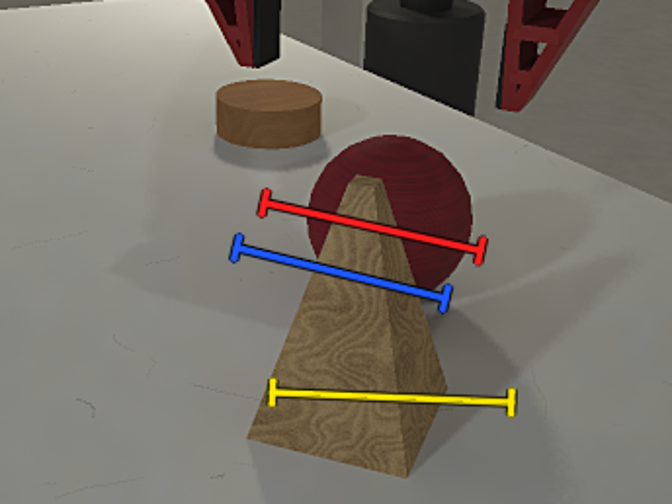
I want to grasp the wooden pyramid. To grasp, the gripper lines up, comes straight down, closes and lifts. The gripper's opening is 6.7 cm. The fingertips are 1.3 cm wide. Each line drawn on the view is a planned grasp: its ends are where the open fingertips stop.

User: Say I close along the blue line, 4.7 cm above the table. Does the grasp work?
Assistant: Yes
